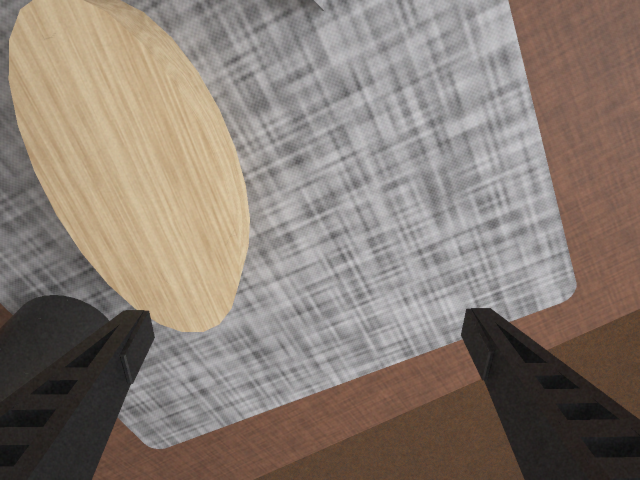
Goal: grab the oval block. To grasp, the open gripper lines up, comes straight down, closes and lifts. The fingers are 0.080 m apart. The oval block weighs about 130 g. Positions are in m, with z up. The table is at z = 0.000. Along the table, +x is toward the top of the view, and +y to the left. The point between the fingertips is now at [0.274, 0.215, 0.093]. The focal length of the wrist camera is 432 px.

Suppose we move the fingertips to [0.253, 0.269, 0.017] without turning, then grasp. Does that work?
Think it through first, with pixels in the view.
Open fingertips: [91, 253] and [278, 252]
Their height above the table: 0.017 m
Way in: clear.
The fingers overlap it by 0.016 m from their tips.
Width at the pads: 0.057 m
Once gripped, the pads press on it about 15° from head-on.
Weight: about 130 g
Center of mass: [152, 179], 0.034 m horizontally from the middle of where it's gripped
The pads can hold that.
Answer: Yes.
